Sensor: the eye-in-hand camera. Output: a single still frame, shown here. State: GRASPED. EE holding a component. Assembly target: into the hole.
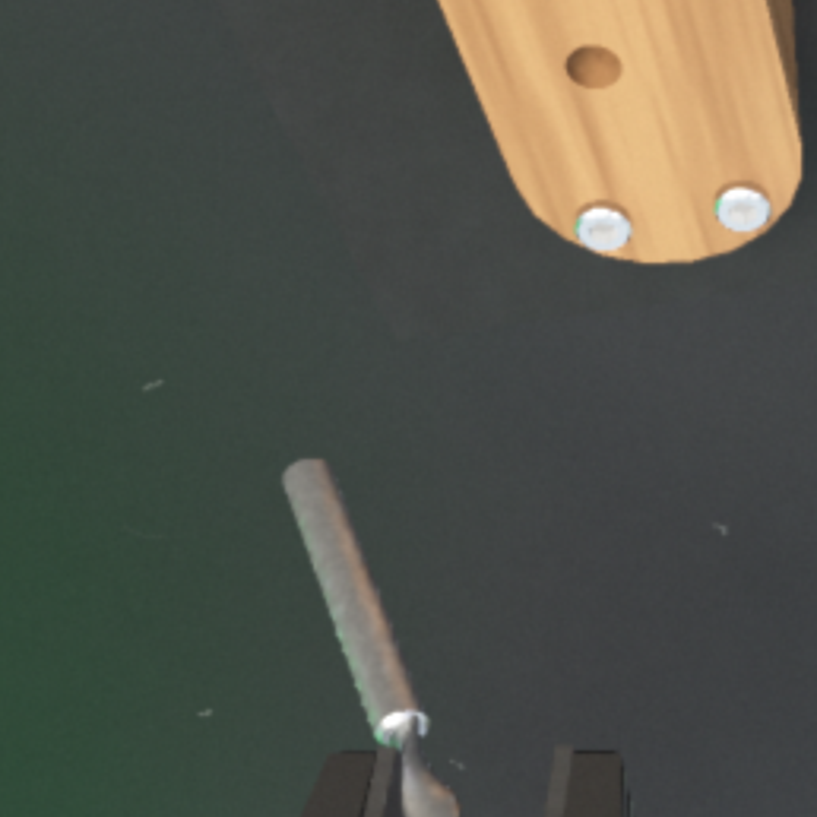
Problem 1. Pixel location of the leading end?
(307, 473)
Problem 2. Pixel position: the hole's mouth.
(593, 67)
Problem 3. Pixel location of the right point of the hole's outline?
(622, 71)
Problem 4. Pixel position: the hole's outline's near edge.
(596, 45)
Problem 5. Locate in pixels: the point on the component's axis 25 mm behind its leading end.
(407, 742)
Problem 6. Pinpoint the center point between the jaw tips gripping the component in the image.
(488, 780)
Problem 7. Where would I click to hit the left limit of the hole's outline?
(565, 63)
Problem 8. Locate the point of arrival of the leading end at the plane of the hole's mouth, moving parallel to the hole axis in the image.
(326, 256)
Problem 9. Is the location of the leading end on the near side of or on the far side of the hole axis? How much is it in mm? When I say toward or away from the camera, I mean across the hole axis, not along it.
far side, 21.7 mm
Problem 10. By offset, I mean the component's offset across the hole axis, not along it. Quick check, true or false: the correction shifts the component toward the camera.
True
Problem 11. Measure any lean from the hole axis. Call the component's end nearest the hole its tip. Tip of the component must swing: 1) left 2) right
2
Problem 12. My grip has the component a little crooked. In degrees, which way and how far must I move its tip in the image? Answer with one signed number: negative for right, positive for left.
-18°
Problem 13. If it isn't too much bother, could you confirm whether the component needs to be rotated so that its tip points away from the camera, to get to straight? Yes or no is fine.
No
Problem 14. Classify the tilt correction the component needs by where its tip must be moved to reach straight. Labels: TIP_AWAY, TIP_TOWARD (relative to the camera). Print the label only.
TIP_TOWARD
